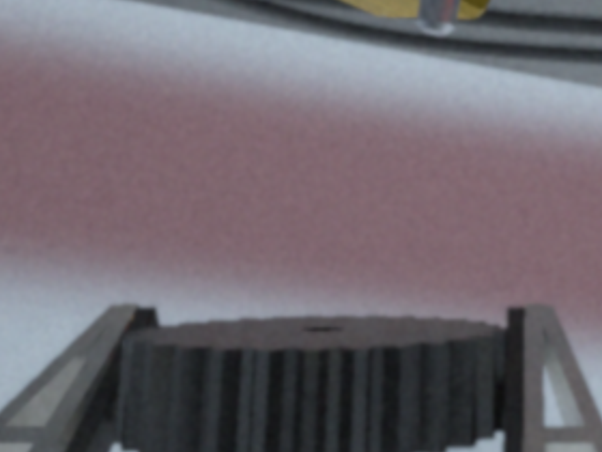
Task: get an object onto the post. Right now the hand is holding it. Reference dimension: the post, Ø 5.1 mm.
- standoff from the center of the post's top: 3.77 cm
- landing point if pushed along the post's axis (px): [374, 32]
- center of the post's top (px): [434, 32]
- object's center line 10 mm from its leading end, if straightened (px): [307, 414]
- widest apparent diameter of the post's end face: 25 px
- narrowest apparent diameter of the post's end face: 5 px
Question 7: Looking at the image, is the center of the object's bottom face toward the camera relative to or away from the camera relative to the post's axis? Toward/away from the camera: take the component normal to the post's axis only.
away
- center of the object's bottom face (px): [322, 329]
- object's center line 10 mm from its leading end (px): [318, 415]
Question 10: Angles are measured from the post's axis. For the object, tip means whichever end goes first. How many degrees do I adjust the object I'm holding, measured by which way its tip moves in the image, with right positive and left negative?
8°
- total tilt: 8 degrees
